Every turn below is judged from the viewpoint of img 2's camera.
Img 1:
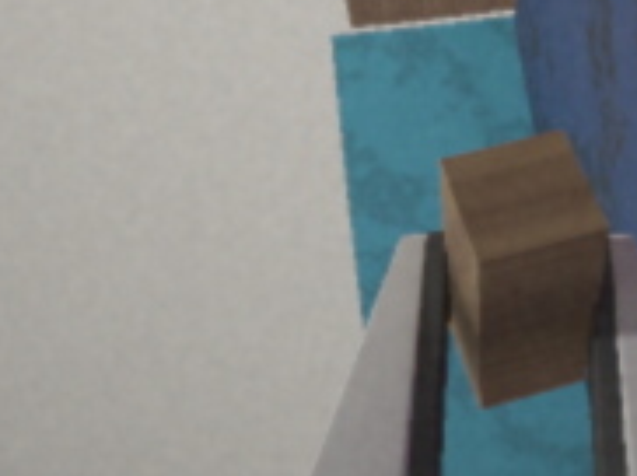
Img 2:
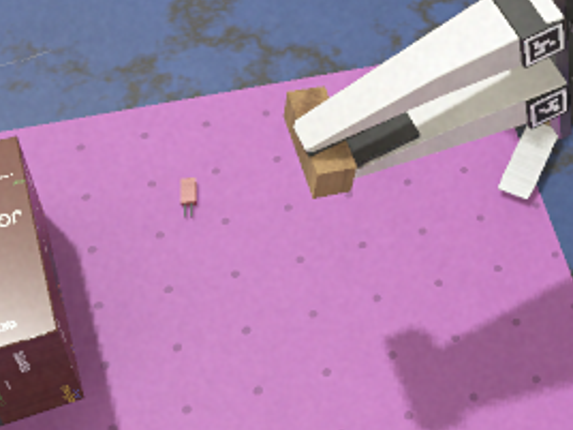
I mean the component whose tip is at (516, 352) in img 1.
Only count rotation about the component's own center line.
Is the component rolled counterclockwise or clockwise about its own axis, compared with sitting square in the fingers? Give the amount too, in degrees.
19° clockwise
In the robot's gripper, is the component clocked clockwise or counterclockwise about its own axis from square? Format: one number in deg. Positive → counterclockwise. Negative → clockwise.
-19
